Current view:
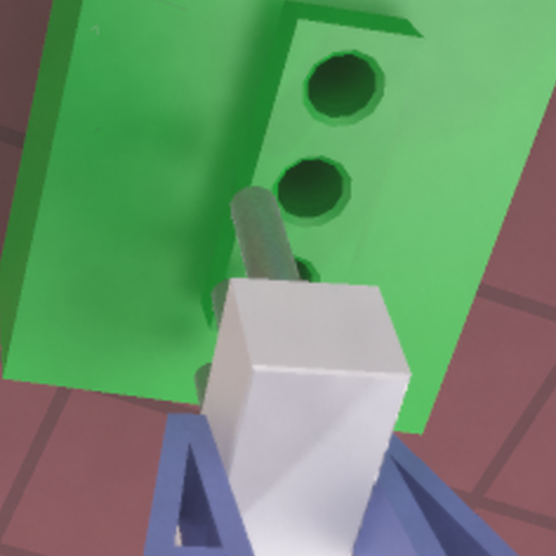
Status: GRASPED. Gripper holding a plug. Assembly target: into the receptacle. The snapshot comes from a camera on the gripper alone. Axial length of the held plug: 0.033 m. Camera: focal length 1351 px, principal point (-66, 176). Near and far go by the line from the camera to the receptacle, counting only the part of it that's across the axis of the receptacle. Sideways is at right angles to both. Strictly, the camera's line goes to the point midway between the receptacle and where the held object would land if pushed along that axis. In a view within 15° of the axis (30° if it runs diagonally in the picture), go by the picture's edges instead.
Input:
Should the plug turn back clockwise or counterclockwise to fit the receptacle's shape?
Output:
clockwise
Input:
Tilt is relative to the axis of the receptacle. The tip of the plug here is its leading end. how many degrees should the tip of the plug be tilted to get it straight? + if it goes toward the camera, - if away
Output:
-7°
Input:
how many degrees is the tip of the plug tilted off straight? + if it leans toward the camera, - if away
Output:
+7°
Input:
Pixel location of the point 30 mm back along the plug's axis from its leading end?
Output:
(282, 505)
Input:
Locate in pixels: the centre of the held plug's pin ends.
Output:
(233, 295)
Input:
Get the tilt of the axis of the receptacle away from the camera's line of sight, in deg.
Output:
30 degrees
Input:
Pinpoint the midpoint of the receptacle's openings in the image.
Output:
(311, 192)
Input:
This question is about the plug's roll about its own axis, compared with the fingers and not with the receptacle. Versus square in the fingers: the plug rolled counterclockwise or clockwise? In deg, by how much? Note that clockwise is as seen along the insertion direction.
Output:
0 degrees
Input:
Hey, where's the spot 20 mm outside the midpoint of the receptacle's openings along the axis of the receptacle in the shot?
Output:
(364, 286)
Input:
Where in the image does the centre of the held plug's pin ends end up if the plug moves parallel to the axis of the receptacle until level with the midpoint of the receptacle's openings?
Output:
(228, 282)
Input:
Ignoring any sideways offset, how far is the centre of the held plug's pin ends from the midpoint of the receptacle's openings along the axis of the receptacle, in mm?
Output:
3 mm
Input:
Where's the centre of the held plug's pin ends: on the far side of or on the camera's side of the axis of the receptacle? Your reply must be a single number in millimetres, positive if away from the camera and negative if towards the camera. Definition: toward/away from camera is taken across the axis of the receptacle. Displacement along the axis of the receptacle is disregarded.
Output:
6
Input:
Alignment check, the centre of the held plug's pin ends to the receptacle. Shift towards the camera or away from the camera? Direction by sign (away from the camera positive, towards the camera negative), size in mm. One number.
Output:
-6
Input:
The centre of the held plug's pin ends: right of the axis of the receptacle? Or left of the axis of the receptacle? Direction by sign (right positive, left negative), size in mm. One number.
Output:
-12
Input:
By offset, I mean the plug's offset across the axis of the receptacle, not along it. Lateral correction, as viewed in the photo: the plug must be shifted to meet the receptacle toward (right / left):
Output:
Right
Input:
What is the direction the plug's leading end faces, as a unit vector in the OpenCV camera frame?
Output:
[0.04, -0.56, 0.83]
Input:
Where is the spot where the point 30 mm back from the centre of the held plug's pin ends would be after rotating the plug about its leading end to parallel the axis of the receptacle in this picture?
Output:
(299, 467)
